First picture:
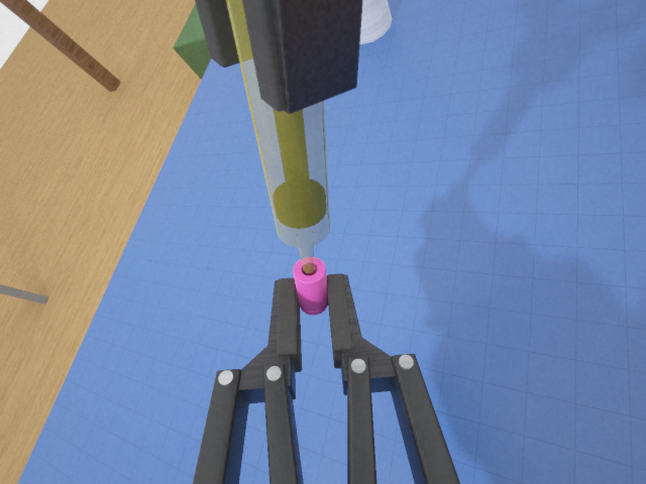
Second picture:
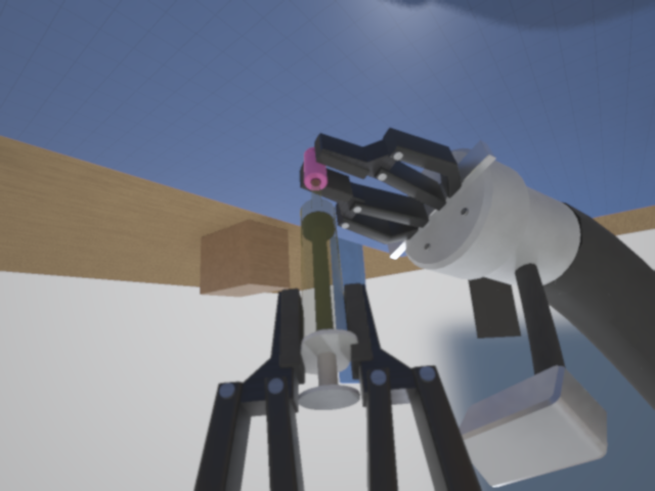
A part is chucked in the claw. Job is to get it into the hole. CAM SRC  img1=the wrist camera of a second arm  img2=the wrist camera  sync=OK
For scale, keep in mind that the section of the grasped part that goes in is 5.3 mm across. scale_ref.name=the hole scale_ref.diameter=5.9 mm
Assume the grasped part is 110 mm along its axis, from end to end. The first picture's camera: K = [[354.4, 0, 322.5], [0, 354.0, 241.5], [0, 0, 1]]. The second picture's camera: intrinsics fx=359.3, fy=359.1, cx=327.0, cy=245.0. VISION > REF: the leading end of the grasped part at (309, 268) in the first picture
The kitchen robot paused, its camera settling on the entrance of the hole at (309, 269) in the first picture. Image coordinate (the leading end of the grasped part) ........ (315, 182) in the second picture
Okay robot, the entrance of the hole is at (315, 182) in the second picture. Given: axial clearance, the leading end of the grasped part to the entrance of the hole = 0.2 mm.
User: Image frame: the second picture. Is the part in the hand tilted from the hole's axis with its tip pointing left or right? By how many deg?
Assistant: 0°
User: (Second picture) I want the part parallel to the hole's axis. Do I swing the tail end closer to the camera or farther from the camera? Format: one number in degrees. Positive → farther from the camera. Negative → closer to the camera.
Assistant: 0
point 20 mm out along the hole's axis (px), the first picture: (304, 232)
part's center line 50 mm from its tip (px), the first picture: (293, 151)
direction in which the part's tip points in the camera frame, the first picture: [0.05, 0.65, 0.76]
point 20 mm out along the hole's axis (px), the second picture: (317, 208)
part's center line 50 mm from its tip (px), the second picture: (320, 256)
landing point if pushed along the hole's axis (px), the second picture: (315, 182)
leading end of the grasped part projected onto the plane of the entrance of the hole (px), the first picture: (309, 268)
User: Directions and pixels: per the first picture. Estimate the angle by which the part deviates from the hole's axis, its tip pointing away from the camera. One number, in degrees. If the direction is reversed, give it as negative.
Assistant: 0
